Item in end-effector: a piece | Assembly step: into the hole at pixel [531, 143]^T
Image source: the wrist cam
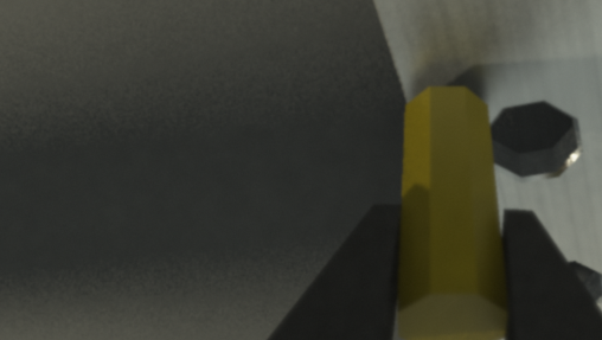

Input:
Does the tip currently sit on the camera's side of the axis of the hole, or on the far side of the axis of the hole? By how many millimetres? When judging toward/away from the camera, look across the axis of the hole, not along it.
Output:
camera's side, 7.1 mm
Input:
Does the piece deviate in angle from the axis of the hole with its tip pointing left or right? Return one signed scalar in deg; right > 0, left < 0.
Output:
-3
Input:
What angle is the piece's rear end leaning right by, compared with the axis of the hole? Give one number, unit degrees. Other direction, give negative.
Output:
3
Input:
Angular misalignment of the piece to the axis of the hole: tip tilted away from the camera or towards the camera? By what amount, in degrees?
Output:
towards, 8 deg
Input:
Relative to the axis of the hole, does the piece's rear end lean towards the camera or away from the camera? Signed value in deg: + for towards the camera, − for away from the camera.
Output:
-8
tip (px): (446, 117)
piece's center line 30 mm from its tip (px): (451, 301)
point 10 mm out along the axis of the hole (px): (537, 186)
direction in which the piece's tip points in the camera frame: [0.01, -0.67, 0.74]
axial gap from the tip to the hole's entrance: 2.9 mm
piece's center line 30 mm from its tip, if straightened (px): (436, 275)
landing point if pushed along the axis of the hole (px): (446, 106)
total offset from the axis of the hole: 14.2 mm
